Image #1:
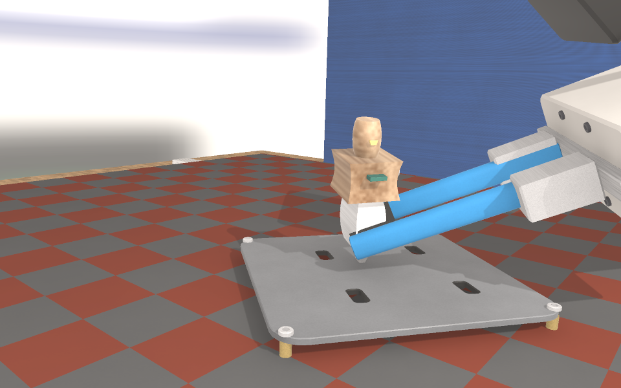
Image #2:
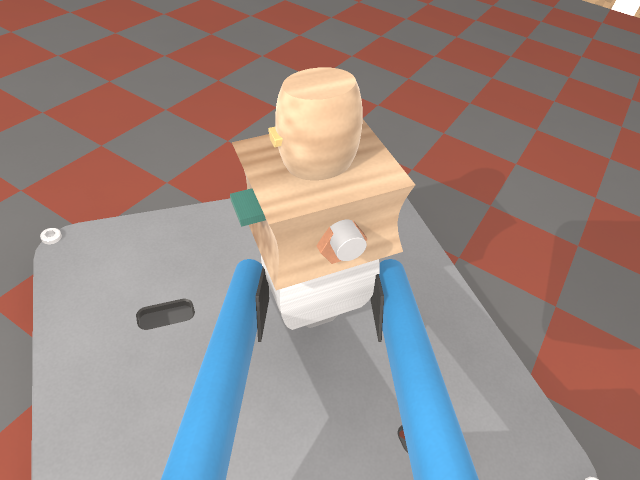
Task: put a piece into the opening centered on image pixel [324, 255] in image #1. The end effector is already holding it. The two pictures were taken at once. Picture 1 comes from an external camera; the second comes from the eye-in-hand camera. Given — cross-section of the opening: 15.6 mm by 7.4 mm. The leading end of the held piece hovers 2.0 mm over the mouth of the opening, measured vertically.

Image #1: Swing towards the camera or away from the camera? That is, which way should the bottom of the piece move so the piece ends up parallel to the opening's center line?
towards
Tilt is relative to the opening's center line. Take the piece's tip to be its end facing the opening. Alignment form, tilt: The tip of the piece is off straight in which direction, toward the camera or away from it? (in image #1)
The tip is off straight by 6° away from the camera.
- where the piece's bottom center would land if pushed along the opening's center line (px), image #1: (359, 262)
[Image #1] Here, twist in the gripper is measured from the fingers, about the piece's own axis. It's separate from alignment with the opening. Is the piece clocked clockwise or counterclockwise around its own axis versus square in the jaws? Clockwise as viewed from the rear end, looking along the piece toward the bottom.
counterclockwise
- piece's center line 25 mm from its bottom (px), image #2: (319, 266)
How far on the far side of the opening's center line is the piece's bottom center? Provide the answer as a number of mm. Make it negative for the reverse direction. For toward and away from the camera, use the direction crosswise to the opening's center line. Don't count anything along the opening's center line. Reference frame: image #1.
-10.4
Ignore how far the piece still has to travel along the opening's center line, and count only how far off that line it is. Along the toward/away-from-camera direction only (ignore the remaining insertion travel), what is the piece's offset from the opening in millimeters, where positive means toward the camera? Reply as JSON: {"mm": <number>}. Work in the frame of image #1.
{"mm": 10.4}
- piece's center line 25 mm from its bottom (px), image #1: (362, 217)
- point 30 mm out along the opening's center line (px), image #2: (361, 208)
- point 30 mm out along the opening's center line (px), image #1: (325, 205)
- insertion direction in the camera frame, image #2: [-0.11, 0.69, 0.72]
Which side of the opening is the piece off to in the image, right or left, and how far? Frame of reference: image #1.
Right, 20.4 mm
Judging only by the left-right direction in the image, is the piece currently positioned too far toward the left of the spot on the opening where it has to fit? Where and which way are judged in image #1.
No
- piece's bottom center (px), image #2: (319, 319)
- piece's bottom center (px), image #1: (359, 259)
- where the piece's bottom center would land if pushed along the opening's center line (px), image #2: (318, 323)
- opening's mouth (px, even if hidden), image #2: (346, 273)
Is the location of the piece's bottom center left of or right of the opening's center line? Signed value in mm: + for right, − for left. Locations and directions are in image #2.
-5.4
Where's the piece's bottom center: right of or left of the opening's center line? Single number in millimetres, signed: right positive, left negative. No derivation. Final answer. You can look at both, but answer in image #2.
-5.4
